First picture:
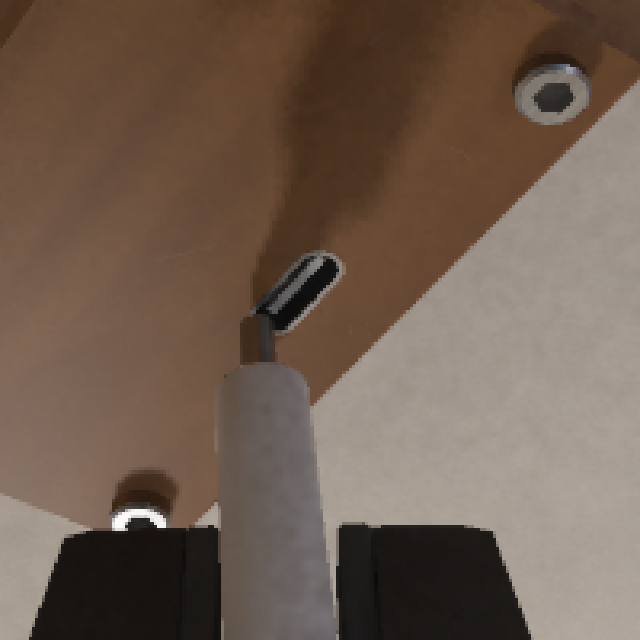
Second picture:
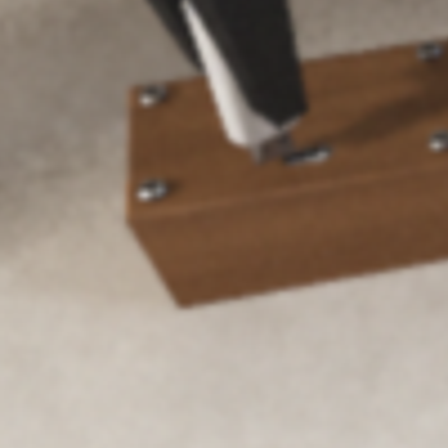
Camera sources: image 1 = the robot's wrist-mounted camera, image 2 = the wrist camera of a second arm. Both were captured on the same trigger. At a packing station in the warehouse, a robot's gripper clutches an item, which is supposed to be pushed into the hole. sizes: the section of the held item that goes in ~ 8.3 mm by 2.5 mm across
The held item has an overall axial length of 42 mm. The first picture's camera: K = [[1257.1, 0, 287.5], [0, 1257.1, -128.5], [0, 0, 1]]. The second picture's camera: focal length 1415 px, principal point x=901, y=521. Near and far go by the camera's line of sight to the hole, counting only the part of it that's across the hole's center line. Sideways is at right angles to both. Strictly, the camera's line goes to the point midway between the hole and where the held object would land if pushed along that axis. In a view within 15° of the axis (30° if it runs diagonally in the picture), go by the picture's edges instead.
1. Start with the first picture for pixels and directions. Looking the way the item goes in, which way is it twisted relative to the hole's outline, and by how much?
Counterclockwise, 34°

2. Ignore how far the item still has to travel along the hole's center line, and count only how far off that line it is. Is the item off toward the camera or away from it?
away

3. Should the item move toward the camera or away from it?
toward

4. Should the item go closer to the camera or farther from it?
Closer

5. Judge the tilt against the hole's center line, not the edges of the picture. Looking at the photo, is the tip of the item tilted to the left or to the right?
To the left.

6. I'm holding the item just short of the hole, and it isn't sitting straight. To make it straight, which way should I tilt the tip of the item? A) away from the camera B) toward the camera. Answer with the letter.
B

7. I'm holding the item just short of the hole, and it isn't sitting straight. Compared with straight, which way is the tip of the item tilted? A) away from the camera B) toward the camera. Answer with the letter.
A

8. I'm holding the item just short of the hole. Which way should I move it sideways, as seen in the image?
Right.

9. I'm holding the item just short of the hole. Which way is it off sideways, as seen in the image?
Left.

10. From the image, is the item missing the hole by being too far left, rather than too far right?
Yes
